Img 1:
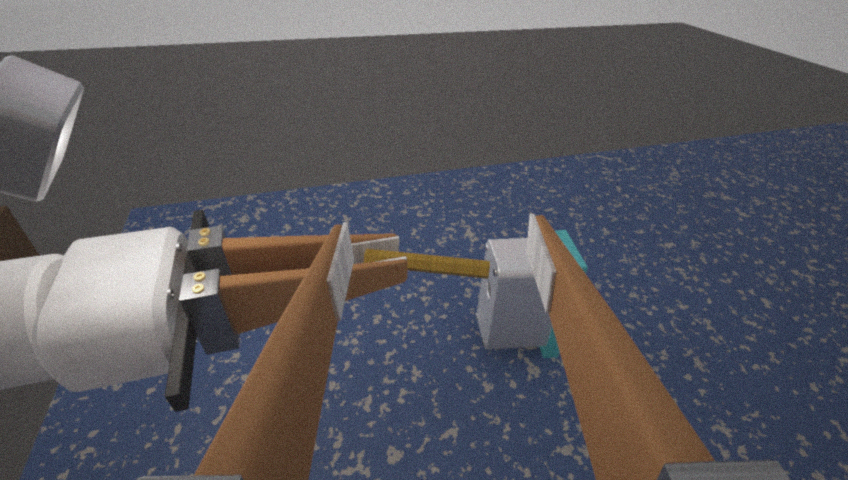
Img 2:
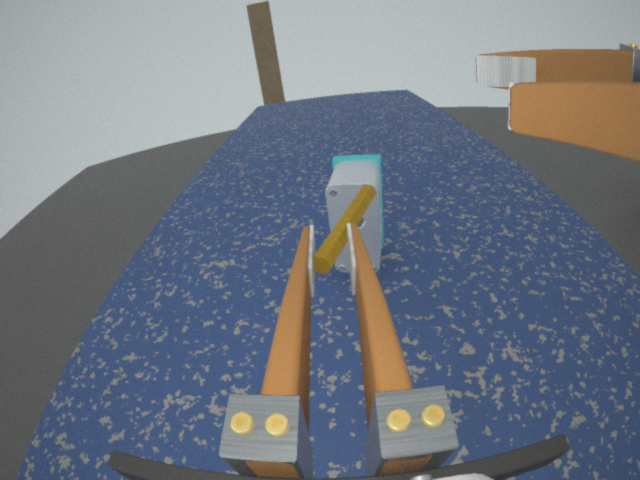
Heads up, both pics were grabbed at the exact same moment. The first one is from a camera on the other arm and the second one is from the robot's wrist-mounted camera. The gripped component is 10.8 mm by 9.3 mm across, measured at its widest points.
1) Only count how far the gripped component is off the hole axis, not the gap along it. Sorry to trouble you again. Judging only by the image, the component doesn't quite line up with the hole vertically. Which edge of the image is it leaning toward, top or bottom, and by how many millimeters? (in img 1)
Top, 11.4 mm

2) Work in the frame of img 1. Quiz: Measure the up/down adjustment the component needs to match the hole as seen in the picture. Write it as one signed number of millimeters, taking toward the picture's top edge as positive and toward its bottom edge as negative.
-11.4 mm

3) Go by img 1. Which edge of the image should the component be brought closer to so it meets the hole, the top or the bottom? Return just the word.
bottom

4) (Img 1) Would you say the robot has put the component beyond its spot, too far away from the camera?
No

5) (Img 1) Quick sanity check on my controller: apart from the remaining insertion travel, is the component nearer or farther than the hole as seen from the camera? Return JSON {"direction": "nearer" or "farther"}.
{"direction": "nearer"}

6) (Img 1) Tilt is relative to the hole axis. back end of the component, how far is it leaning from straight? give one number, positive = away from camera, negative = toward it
+10°

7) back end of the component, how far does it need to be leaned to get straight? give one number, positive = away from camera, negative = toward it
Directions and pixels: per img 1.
-10°

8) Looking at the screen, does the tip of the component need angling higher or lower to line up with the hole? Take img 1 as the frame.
Higher

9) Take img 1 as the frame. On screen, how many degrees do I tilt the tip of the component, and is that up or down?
9°, up
